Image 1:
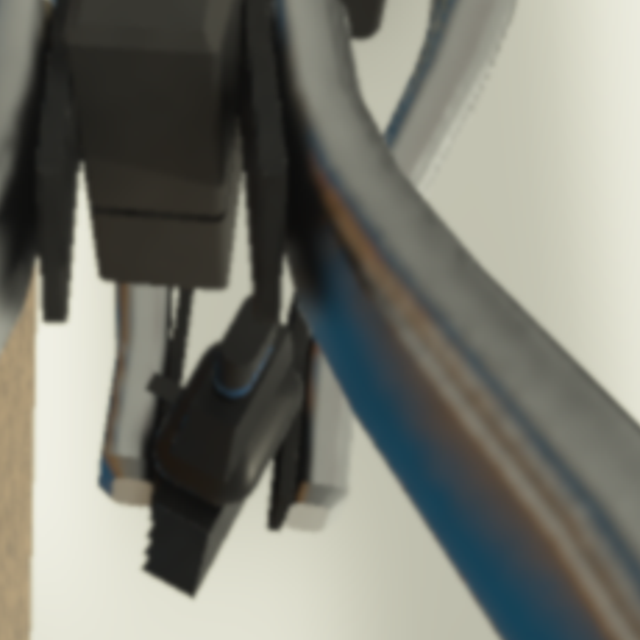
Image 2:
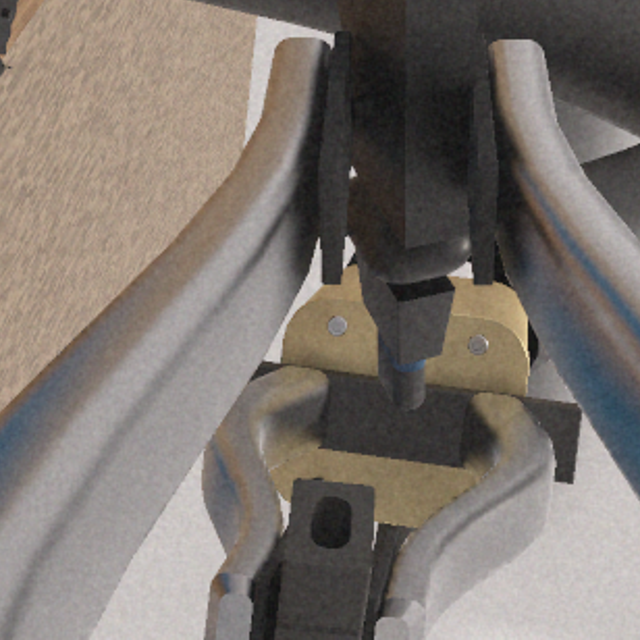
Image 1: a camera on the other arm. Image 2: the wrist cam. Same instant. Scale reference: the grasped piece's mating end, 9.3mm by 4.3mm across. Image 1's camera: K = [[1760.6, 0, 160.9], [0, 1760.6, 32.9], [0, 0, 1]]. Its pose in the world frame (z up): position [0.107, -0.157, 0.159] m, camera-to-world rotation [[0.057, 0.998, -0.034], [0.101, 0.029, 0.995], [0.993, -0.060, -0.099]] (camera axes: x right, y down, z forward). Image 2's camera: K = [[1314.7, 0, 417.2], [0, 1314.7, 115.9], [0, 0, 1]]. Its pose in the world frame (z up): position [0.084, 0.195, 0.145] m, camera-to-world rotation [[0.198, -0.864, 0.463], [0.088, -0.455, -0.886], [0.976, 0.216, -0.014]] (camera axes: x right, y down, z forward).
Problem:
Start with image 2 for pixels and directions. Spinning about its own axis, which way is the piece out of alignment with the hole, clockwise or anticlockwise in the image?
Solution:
It's out anticlockwise.
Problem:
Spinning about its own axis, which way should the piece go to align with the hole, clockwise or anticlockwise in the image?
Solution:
It should go clockwise.
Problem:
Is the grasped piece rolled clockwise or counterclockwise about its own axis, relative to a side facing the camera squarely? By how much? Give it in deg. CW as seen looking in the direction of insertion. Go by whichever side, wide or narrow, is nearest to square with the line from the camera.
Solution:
21° counterclockwise
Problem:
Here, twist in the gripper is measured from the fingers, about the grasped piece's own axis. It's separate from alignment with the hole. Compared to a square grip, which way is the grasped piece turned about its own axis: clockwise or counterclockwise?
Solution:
counterclockwise
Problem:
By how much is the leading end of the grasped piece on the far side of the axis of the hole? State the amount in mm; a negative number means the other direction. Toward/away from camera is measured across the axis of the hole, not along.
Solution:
-3.2
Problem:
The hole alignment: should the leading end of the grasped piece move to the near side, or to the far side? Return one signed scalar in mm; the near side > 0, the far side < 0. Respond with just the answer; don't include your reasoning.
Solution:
-3.2
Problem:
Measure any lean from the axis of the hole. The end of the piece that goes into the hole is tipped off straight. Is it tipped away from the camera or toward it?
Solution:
away
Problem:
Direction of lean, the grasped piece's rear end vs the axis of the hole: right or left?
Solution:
left
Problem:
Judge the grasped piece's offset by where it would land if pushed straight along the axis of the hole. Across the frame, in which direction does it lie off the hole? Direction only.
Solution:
right
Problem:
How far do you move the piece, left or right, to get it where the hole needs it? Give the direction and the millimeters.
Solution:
6.6 mm left
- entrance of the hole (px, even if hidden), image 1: [173, 208]
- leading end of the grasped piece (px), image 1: [250, 328]
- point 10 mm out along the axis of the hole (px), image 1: [178, 267]
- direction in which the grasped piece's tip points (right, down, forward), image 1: [0.06, -0.56, -0.83]
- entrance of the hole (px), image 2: [331, 521]
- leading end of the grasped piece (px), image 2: [400, 387]
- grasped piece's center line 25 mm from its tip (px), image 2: [401, 226]
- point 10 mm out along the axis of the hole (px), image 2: [339, 464]
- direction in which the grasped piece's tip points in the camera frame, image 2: [-0.01, 0.87, 0.49]
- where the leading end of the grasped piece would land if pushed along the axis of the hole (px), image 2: [376, 544]
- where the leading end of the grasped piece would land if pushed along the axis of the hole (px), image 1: [246, 182]
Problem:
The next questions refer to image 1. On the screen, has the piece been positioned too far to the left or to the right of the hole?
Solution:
It has been positioned too far to the right.
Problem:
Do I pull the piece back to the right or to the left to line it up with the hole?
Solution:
left
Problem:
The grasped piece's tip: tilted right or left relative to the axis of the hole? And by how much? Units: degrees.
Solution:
6° right
